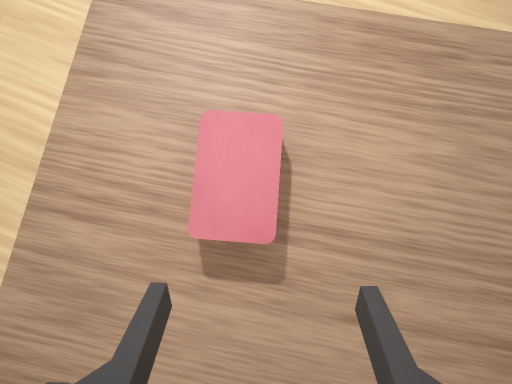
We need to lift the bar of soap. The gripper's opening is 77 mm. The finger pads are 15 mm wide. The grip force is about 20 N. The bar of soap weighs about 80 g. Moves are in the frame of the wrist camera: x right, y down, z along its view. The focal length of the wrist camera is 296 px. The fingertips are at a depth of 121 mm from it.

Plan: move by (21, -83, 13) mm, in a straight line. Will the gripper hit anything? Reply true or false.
false

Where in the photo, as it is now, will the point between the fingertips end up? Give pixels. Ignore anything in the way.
(308, 104)
